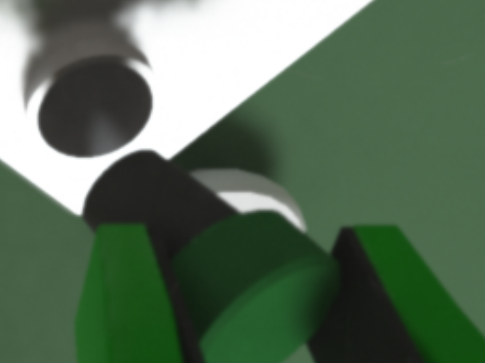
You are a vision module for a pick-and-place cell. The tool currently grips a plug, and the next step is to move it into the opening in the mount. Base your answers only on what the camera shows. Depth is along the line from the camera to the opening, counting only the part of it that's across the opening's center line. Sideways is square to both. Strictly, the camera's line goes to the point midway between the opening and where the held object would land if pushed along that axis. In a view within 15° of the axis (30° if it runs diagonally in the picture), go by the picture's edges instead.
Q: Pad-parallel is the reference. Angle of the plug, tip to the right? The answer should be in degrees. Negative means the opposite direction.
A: -26
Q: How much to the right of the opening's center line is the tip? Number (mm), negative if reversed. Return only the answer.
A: 0.4
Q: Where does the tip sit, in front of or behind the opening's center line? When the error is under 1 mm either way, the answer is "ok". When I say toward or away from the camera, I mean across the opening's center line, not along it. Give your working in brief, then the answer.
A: Tip at (122, 188), opening at (94, 112)
Gap along the axis ≈ 15.7 mm
Pushed straight in, it lands at (102, 126)
Its miss has a component of 15.6 px away from the viewer
Scale that way ≈ 5.05 px/mm
Offset = 15.6 / 5.05 = 3.1 mm
Answer: behind
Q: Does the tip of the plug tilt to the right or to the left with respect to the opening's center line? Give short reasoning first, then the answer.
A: Tip at (122, 188)
30 mm back along its center line: (260, 321)
If it were straight, that would be at (169, 329)
The difference has a component of 91.4 px to the right
At about 7.98 px/mm, that's 91.4 / 7.98 = 11.5 mm
Its rear end leans asin(11.5 / 30) = 23° that way, so its tip points to the left
Answer: left
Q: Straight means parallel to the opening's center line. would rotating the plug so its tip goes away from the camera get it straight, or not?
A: yes
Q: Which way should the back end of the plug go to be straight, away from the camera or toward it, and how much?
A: Toward the camera, 14 degrees.
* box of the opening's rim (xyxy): [35, 62, 154, 159]
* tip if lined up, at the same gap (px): (115, 173)
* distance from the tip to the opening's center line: 3.1 mm
